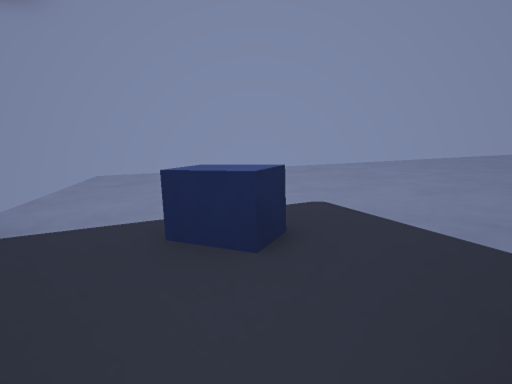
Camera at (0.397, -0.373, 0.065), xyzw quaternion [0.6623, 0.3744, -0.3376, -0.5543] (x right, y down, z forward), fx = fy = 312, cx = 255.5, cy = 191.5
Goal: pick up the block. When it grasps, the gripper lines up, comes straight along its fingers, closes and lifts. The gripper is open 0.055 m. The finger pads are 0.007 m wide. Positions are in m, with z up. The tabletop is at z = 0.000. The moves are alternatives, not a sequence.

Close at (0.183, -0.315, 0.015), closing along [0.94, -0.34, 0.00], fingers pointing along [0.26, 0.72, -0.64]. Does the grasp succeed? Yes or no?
No

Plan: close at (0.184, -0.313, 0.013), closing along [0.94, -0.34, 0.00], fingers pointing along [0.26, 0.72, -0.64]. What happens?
It slips out as the fingers close.

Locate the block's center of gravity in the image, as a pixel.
(225, 202)
